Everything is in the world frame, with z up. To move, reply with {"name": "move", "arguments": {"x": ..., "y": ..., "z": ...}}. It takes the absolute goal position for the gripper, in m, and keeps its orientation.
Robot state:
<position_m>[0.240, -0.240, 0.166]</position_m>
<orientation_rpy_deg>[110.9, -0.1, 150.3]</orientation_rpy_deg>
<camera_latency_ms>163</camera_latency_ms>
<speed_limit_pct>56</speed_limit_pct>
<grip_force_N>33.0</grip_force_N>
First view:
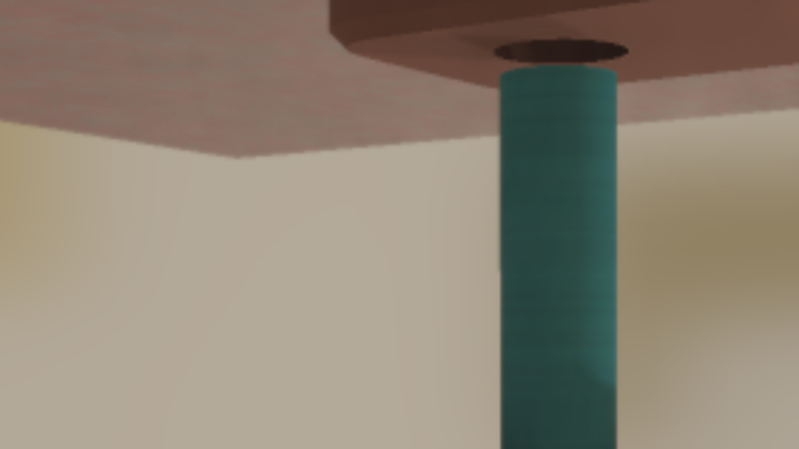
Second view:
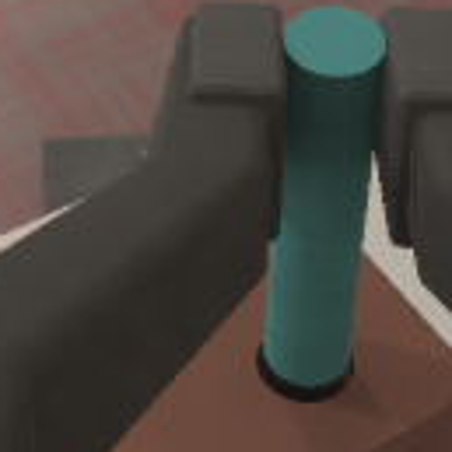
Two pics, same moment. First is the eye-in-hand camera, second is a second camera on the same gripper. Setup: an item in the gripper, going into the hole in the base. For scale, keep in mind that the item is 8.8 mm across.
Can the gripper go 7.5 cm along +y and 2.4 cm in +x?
{"name": "move", "arguments": {"x": 0.264, "y": -0.165, "z": 0.166}}
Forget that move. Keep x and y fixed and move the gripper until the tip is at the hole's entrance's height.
{"name": "move", "arguments": {"x": 0.240, "y": -0.240, "z": 0.164}}
